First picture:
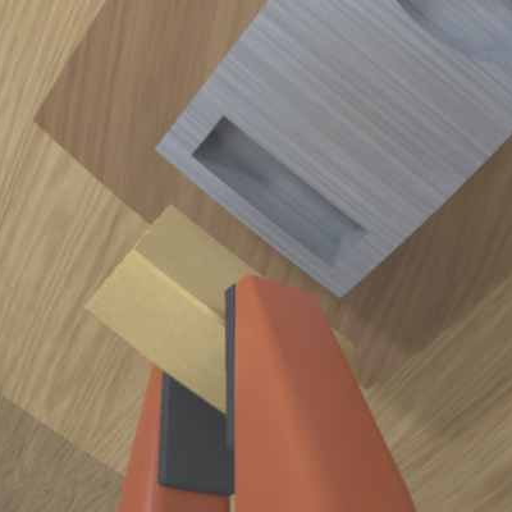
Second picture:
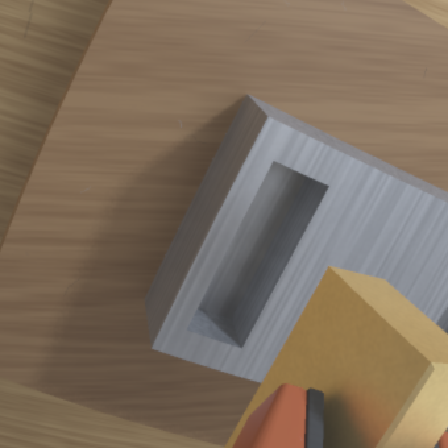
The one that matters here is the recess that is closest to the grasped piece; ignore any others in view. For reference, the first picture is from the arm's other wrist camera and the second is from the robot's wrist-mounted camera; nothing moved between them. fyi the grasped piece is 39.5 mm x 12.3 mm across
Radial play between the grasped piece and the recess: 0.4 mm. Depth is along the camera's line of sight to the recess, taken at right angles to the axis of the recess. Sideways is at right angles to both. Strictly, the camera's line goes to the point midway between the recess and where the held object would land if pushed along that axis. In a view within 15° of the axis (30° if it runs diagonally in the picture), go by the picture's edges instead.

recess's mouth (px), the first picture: (278, 194)
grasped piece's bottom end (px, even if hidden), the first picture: (240, 300)
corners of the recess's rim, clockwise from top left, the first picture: (223, 115), (369, 232), (331, 267), (190, 155)
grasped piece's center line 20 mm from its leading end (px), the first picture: (226, 355)
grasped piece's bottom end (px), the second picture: (295, 373)
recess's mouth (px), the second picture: (256, 260)
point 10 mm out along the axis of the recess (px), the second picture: (267, 282)
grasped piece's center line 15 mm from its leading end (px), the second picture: (348, 436)
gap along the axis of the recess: 36.2 mm
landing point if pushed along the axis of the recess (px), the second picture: (248, 274)
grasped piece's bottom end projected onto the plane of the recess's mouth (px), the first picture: (290, 205)

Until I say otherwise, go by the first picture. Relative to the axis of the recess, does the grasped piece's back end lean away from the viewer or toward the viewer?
toward

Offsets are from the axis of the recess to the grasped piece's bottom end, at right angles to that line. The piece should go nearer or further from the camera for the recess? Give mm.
Nearer, 0.9 mm.

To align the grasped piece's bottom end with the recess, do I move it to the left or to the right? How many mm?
left, 3.4 mm

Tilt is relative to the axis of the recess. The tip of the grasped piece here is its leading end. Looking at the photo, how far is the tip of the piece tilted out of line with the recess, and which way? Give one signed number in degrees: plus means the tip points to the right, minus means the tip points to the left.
-5°

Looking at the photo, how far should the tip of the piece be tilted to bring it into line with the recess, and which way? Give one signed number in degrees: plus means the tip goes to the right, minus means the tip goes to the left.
5°

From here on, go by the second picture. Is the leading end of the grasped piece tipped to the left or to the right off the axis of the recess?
left

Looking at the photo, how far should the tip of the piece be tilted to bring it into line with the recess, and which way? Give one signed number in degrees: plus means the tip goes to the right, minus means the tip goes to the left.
10°
